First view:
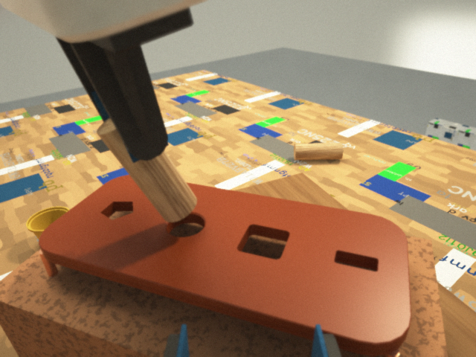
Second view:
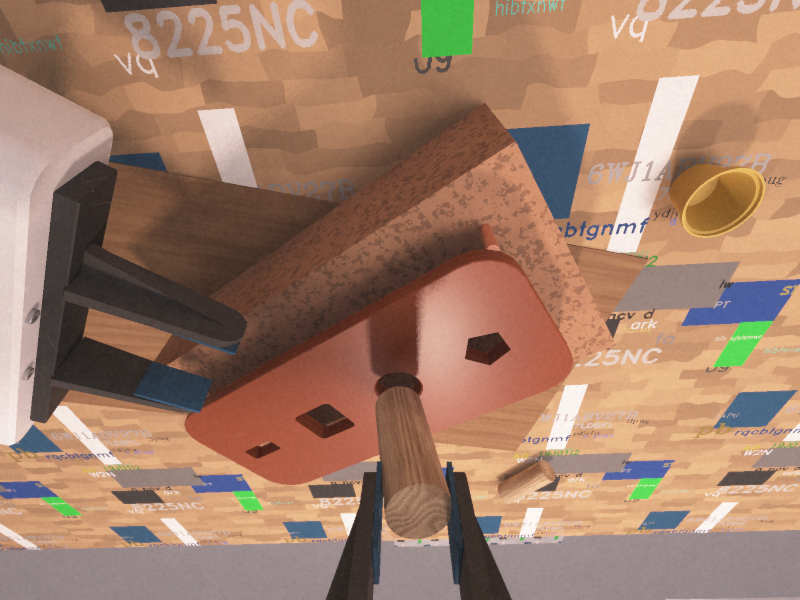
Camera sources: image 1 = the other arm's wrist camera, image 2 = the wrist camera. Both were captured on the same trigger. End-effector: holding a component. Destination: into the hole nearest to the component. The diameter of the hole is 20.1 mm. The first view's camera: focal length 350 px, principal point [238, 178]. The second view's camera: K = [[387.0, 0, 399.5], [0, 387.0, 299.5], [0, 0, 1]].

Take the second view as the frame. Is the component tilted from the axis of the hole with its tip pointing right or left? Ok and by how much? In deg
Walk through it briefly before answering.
Tip at [398, 407]
50 mm back along its center line: [417, 500]
If it were straight, that would be at [398, 540]
The difference has a component of 18.3 px right
At about 3.3 px/mm, that's 18.3 / 3.3 = 5.5 mm
Its back end leans asin(5.5 / 50) = 6° that way, so its tip points left
Answer: 6° left
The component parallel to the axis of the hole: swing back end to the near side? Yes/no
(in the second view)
No
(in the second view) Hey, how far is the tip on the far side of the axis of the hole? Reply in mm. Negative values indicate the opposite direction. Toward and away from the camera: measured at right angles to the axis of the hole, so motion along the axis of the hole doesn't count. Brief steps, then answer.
The second view: tip at [398, 407], hole at [398, 388]
The first view: tip at [179, 207], hole at [185, 223]
Let g be the gap along the axis, d the offset away from the second view's camera, and s the offset to the right in the second view
s ≈ 0.0 mm
In the second view it looks 7.5 mm out along the axis: 0.78 g + 0.63 d = 7.5
In the first view it looks -1.7 mm across the axis (right is positive): 0.93 d - 0.37 s = -1.7
Solving: g = 11.1 mm, d = -1.8 mm
Answer: -1.8
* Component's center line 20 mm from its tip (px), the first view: [159, 179]
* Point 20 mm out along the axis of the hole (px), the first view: [181, 191]
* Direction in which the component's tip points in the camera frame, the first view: [0.40, 0.73, 0.56]
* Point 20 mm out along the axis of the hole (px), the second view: [398, 428]
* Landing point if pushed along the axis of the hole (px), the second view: [398, 386]
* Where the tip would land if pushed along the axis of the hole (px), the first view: [182, 225]
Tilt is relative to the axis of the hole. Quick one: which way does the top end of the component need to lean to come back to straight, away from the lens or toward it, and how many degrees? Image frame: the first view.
Away from the lens, 2°
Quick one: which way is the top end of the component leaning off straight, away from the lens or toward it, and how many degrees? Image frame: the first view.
Toward the lens, 2°
